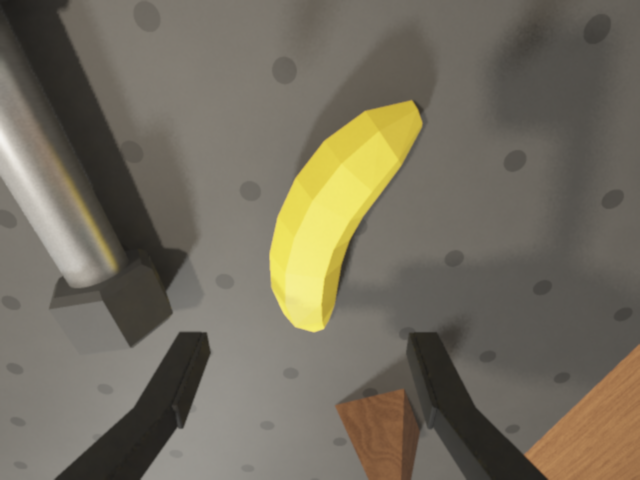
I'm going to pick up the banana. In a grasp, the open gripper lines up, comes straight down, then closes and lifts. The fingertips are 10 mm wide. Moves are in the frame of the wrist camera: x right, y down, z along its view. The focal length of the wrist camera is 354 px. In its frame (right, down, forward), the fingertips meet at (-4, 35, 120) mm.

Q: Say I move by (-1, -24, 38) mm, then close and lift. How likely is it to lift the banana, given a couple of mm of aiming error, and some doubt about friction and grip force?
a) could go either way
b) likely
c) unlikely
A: a
